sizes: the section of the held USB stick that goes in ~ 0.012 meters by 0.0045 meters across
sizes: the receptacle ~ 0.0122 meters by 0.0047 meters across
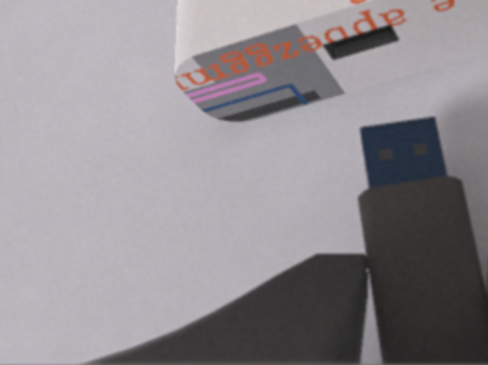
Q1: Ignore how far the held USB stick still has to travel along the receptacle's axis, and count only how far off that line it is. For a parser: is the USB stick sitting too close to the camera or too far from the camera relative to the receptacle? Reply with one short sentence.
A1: It is too far from the camera.
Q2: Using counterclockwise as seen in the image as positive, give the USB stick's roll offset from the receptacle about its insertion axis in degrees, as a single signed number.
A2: -17
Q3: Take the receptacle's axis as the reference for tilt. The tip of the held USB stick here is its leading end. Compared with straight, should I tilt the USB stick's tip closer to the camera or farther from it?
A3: Farther from the camera.
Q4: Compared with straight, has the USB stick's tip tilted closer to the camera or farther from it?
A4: Closer to the camera.
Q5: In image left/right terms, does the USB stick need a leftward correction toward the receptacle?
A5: Yes
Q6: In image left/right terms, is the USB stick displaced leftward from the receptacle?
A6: No
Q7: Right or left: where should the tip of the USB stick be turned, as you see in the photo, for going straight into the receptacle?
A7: right
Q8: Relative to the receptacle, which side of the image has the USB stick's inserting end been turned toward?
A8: Left
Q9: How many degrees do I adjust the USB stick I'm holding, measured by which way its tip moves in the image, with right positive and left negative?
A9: 3°
